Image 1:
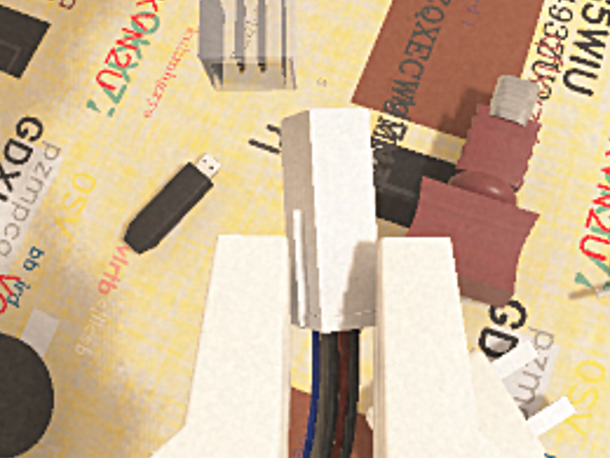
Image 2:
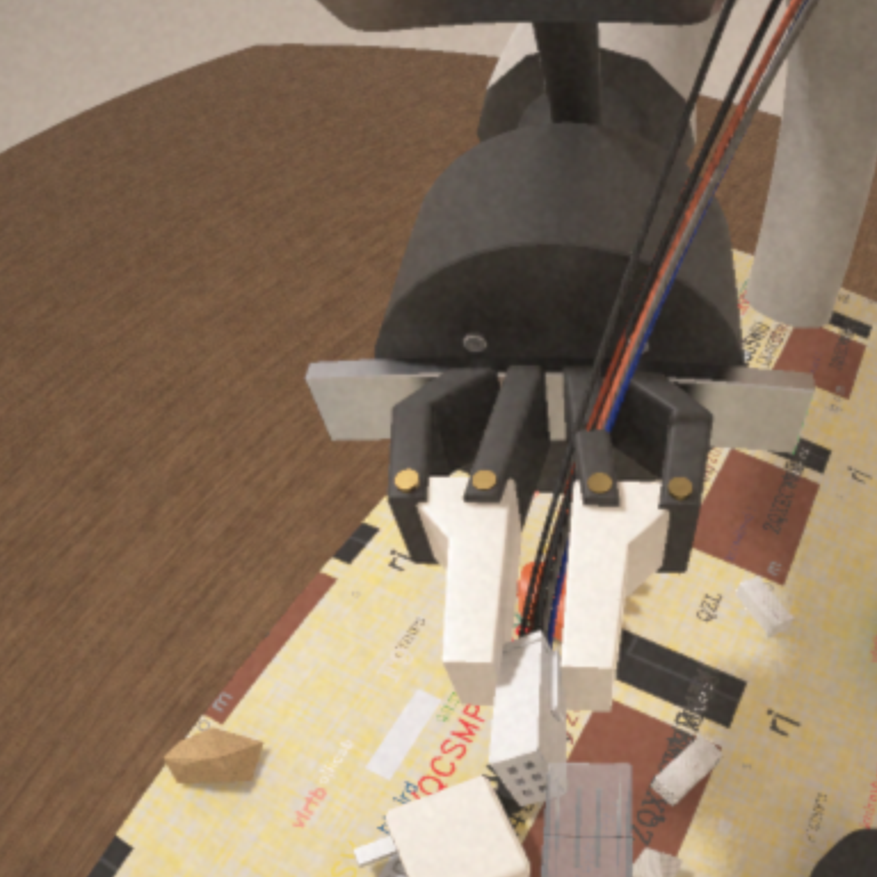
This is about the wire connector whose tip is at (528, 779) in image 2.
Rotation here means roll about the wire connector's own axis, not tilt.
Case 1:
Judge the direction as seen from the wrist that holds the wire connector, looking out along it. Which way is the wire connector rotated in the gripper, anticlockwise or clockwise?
Clockwise
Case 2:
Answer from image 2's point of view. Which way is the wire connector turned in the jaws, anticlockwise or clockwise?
Anticlockwise
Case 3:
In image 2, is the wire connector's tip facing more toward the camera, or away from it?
Toward
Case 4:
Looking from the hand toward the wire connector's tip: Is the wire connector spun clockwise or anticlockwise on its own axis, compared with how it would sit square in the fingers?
Clockwise
